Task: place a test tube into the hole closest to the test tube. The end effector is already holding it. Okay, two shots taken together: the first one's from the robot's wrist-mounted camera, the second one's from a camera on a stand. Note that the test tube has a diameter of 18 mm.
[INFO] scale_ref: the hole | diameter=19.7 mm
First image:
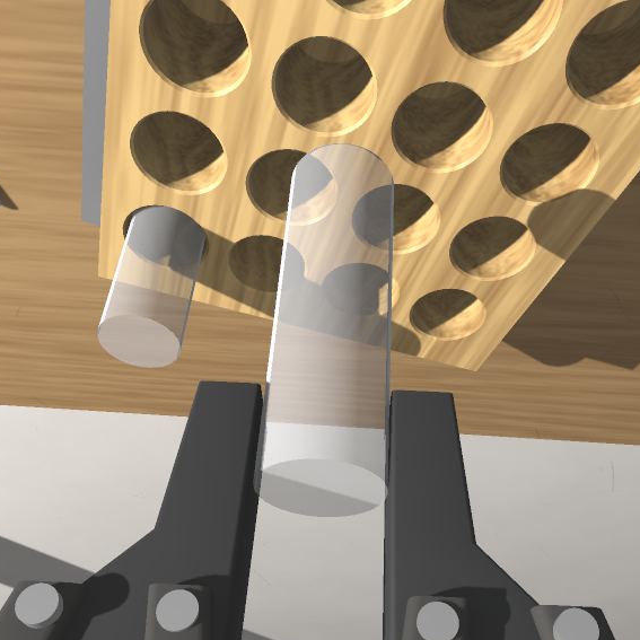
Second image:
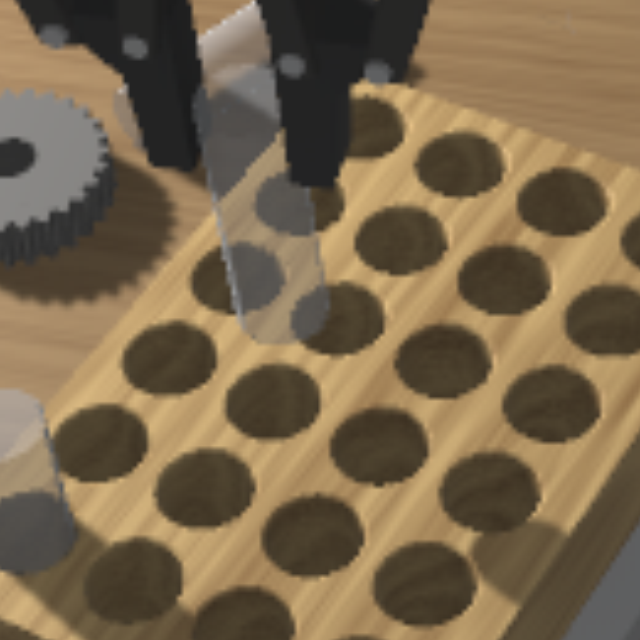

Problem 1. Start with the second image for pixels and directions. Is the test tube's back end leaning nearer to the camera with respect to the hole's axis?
yes
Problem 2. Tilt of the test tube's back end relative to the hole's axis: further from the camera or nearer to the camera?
nearer
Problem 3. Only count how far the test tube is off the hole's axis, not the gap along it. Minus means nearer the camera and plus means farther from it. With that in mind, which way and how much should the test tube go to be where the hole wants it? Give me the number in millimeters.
+2.0 mm
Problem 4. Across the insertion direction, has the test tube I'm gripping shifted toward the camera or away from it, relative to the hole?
It has shifted toward the camera.
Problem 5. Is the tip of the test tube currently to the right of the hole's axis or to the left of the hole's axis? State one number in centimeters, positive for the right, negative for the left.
0.45
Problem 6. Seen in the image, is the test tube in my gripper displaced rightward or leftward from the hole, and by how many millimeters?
Rightward, 4.5 mm
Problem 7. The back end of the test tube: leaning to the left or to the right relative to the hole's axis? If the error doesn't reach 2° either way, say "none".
none
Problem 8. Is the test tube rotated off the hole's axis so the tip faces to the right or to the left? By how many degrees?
1° right
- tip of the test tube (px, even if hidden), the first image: [342, 183]
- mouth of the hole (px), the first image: [324, 89]
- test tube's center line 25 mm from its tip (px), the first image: [335, 291]
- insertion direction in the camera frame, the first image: [0.04, -0.84, 0.54]
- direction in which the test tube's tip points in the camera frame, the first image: [0.04, -0.87, 0.50]
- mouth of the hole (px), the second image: [274, 401]
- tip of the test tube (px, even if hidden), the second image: [283, 312]
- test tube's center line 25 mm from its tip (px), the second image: [267, 228]
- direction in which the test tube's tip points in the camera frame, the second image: [0.06, 0.63, 0.78]
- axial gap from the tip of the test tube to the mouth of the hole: 2.79 cm
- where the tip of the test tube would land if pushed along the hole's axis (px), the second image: [298, 405]
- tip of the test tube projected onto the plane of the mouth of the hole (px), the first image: [349, 91]
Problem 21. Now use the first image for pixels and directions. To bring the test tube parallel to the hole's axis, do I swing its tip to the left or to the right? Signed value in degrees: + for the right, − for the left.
0
